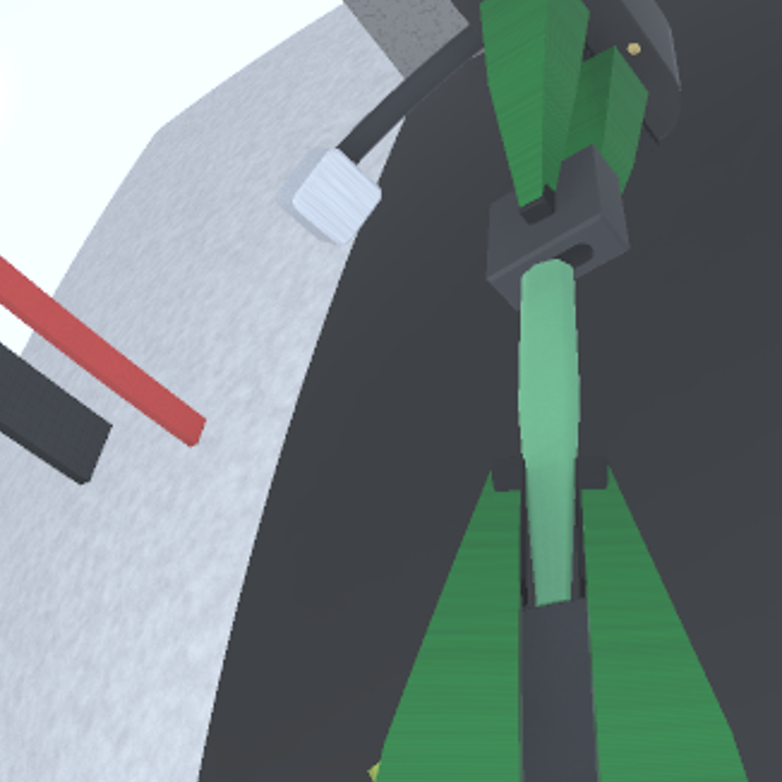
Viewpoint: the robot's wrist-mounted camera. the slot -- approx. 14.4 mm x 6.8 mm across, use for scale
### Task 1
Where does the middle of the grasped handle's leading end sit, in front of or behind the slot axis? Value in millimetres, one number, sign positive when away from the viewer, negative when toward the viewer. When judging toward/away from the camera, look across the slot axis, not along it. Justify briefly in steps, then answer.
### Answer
Leading end at (547,267), slot at (570,259)
Gap along the axis ≈ 18.2 mm
Pushed straight in, it lands at (546,227)
Its miss has a component of 33.5 px toward the viewer
Scale that way ≈ 2.92 px/mm
Offset = 33.5 / 2.92 = 11.5 mm
Final answer: -11.5
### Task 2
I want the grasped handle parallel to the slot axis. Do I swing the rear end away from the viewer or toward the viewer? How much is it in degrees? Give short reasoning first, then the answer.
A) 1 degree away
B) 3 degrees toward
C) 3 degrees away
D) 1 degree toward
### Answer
If it were straight, the grasped handle would be seen about 37° from end-on
It's seen about 34° from end-on
Its rear end leans 37 - 34 = 3° toward the viewer, so its leading end points away from the viewer
Final answer: C
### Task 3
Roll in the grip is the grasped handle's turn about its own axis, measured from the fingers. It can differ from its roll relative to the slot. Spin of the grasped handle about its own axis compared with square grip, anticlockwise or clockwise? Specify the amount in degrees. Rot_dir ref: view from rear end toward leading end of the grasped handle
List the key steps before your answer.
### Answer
Across its leading end, its midline runs from (532,271) to (562,263)
Square in the fingers, that would run from (531,267) to (563,266)
So it's rolled about 17° anticlockwise
Final answer: 17 degrees anticlockwise
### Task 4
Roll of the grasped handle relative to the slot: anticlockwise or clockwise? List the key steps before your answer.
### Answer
Across its leading end, its midline runs from (532,271) to (562,263)
Matched to the slot, that would run from (534,274) to (560,259)
So it's rolled about 17° clockwise
Final answer: Clockwise
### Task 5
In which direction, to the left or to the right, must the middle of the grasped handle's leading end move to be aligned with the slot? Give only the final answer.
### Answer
Right
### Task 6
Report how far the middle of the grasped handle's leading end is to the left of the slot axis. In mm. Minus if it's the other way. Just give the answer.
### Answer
6.3
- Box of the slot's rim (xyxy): [547, 243, 594, 275]
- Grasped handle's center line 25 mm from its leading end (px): (548,327)
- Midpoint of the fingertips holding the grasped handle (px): (550,471)
